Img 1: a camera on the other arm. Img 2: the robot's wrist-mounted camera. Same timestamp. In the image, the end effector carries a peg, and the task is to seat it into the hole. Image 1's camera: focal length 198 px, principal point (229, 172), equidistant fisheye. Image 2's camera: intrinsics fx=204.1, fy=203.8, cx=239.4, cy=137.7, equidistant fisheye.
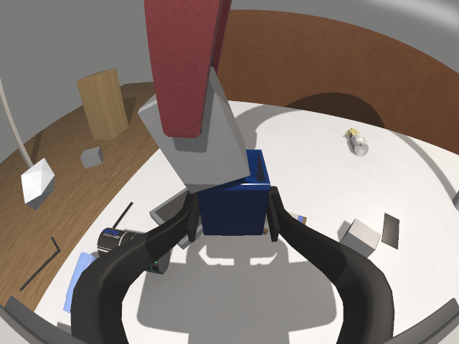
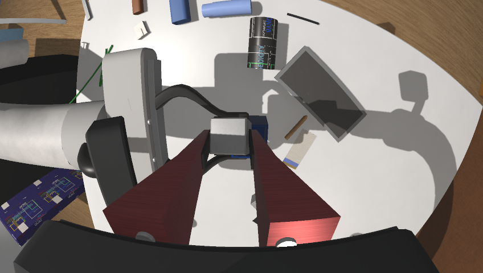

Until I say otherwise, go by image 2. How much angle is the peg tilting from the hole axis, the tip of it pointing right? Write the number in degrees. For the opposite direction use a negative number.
8
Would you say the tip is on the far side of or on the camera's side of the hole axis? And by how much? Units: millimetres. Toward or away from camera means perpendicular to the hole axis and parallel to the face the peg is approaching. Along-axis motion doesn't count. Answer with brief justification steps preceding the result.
Image 2: tip at (236, 137), hole at (249, 142)
Image 1: tip at (220, 166), hole at (233, 164)
Let g be the gap along the axis, d the offset away from image 2's camera, and s the offset to the right in image 2
s ≈ -10.1 mm
In image 2 it looks -2.7 mm out along the axis: 0.35 g + 0.93 d + 0.08 s = -2.7
In image 1 it looks -1.1 mm out along the axis: 0.85 g - 0.07 d + 0.52 s = -1.1
Solving: g = 4.6 mm, d = -3.8 mm
Final answer: camera's side, 3.8 mm
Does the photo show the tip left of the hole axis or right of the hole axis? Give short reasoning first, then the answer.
Tip at (236, 137), hole at (249, 142)
Gap along the axis ≈ 4.6 mm
Pushed straight in, it lands at (237, 135)
Its miss has a component of 12.7 px left
Scale that way ≈ 1.26 px/mm
Offset = 12.7 / 1.26 = 10.1 mm
Final answer: left
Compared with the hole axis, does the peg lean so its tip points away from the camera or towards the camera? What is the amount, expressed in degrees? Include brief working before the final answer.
Tip at (236, 137)
30 mm back along its center line: (229, 136)
If it were straight, that would be at (233, 153)
The difference has a component of 14.8 px towards the camera
At about 1.48 px/mm, that's 14.8 / 1.48 = 10.0 mm
Its tail end leans asin(10.0 / 30) = 19° that way, so its tip points away from the camera
Final answer: away, 19 degrees
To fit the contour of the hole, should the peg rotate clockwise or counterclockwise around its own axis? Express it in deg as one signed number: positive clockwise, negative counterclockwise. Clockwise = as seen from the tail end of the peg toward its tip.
1
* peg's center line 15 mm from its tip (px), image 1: (203, 135)
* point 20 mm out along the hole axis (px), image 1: (233, 121)
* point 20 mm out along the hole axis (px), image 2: (248, 151)
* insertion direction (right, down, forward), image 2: [0.07, -0.33, 0.94]
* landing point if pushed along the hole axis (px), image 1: (220, 176)
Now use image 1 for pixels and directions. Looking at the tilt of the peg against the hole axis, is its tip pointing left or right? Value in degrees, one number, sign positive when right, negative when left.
21
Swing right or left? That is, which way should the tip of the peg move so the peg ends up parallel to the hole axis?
left
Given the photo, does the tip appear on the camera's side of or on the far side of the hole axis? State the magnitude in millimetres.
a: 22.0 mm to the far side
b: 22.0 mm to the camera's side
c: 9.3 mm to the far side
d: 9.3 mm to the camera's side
d
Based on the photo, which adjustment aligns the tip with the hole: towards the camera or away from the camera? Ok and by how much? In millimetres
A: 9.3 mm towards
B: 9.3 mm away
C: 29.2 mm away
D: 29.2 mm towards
B
